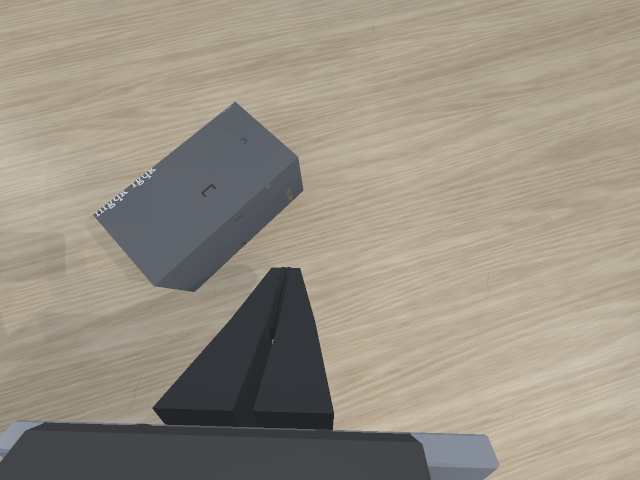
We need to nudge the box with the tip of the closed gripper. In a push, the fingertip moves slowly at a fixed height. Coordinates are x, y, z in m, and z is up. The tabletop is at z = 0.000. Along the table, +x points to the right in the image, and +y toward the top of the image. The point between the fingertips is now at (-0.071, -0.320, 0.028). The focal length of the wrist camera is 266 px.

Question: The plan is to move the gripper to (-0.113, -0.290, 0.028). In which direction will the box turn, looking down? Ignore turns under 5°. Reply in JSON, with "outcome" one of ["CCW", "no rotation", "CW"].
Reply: {"outcome": "CW"}

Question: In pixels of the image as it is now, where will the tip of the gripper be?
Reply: (201, 210)

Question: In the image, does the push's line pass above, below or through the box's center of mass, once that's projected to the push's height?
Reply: Below it
